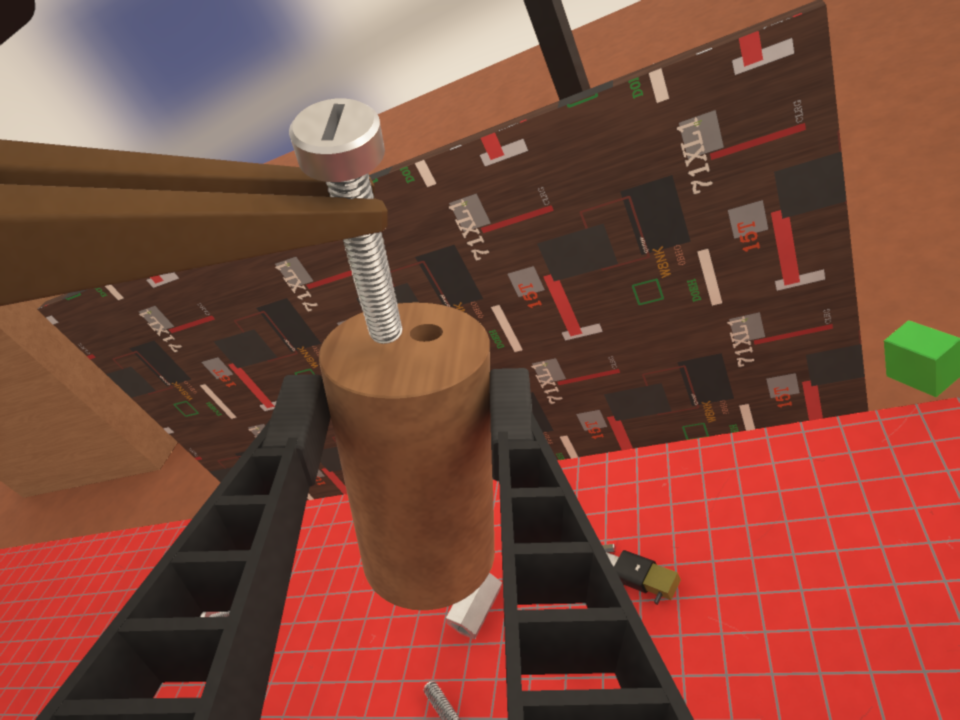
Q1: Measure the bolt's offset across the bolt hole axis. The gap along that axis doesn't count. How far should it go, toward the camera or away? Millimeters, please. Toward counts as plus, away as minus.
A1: -7.7 mm
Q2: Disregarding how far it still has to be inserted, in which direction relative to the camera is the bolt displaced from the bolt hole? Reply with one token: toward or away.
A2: toward
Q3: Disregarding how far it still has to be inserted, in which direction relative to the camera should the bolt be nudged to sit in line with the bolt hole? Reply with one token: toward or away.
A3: away
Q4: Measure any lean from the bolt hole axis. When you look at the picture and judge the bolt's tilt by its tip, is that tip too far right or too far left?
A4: The tip is too far right.
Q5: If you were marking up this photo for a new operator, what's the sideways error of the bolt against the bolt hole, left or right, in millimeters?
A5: Left, 9.8 mm
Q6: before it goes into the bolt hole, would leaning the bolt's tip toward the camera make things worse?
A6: no
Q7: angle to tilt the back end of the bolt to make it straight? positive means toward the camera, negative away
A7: -19°
